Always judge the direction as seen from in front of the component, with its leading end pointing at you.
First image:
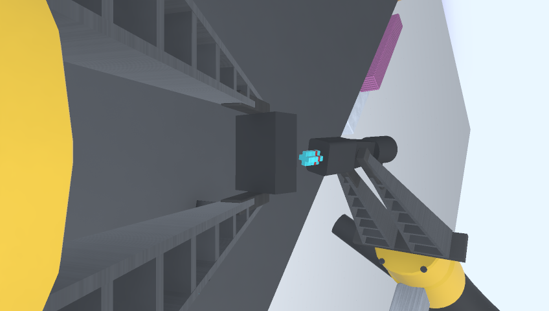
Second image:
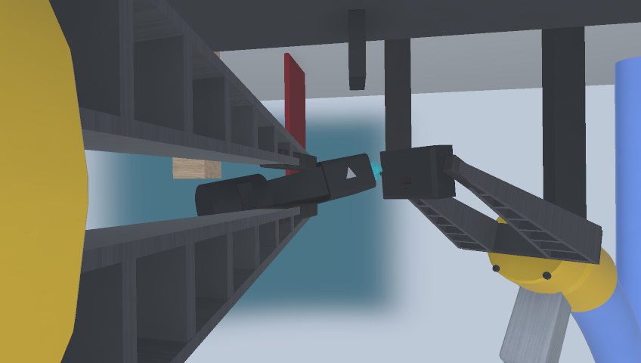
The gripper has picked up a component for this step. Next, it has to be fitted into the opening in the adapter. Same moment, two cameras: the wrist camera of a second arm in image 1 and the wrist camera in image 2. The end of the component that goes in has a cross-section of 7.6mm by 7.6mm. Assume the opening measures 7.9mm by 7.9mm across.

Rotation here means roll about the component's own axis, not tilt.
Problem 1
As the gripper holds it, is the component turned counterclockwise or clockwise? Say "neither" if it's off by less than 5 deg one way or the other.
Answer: clockwise

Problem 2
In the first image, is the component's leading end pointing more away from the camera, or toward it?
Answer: toward

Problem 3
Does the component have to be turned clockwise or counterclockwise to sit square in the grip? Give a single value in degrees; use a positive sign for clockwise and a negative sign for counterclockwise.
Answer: -12
